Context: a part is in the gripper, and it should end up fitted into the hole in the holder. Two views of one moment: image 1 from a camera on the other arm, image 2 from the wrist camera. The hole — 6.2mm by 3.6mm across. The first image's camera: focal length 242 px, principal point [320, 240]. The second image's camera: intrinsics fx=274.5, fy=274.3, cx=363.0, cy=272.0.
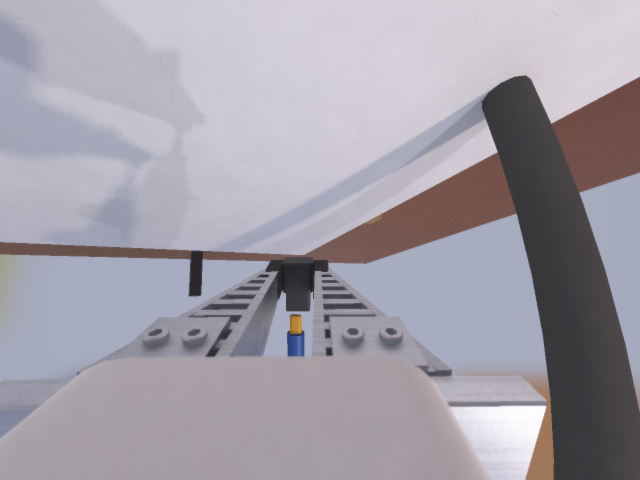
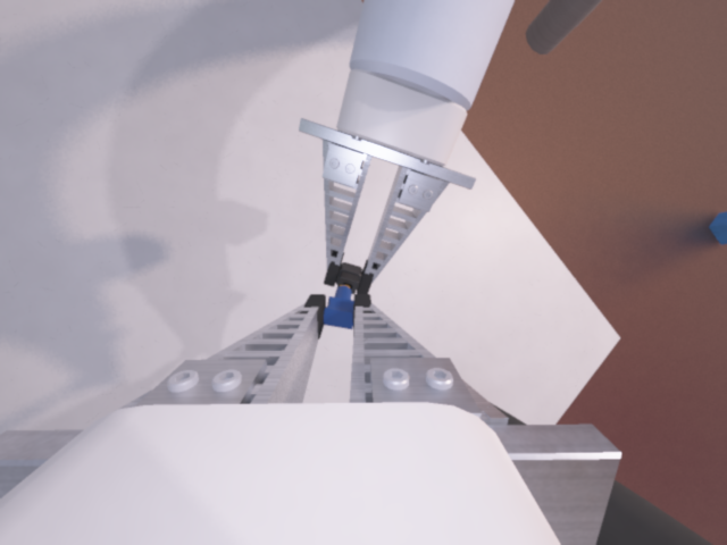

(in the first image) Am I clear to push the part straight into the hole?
No. Tilt the part's tail end 6.2 deg away from the camera, pivoting on its leading end. Roll it 6.5 deg clockwise, as seen from its tail end. Shift the part 1.5 mm right. Then slide it straight in.
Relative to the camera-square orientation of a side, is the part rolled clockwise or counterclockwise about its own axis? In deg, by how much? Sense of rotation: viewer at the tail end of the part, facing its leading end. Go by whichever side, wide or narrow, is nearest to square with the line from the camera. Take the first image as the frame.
Hard to tell from this view: probably between 1.0 deg clockwise and 38.0 deg counterclockwise. A closer look or another angle would help.
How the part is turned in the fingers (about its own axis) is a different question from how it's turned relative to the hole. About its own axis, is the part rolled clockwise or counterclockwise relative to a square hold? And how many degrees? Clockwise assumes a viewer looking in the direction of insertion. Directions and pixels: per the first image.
Hard to tell from this view: probably between 14.0 deg clockwise and 15.0 deg counterclockwise. I'd look again from closer, or from another side.
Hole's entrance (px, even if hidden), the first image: [298, 307]
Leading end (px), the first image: [295, 315]
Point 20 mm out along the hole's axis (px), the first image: [299, 345]
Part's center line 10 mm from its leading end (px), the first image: [295, 335]
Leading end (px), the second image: [344, 287]
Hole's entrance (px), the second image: [347, 286]
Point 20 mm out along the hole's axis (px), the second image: [344, 301]
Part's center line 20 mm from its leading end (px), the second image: [342, 299]
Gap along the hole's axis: 3.7 mm
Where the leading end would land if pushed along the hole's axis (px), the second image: [345, 285]
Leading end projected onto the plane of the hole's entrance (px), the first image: [295, 308]
